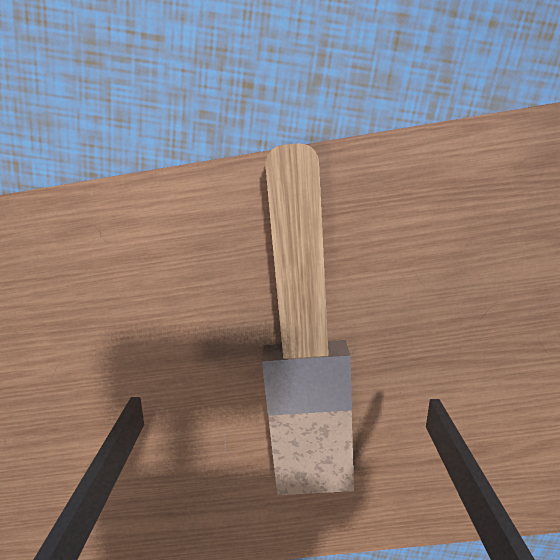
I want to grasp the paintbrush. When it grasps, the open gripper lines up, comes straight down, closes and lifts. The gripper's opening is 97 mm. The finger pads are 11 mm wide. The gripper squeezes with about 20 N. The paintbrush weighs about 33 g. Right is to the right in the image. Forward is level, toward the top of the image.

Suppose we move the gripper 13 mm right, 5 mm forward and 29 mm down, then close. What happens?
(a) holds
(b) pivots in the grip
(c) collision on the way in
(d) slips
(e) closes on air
a

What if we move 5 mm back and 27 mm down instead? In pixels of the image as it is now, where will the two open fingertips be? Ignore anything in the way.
(166, 376) and (403, 378)
